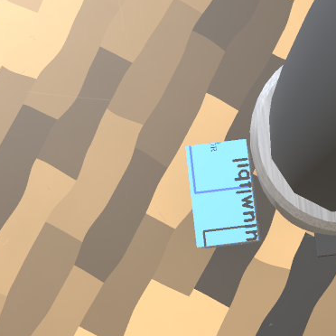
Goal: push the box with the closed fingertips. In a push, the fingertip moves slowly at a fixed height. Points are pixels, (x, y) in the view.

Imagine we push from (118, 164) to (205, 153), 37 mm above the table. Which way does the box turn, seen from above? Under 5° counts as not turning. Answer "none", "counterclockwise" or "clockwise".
clockwise
